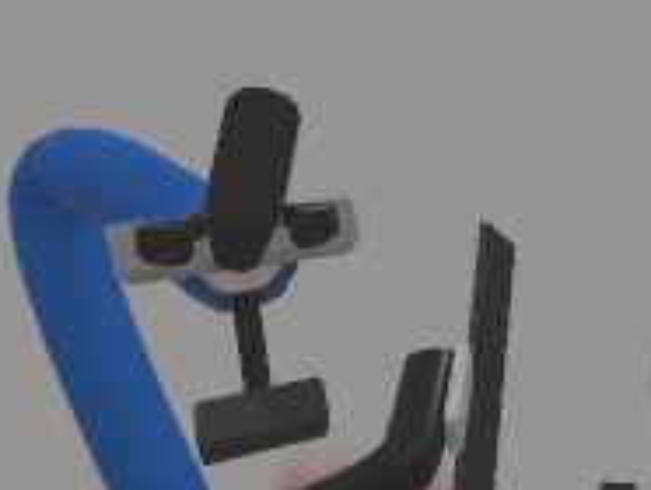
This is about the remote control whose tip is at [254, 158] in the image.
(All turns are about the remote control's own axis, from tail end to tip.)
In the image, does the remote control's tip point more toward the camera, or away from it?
toward

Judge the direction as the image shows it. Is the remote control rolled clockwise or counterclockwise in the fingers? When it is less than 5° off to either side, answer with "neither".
clockwise
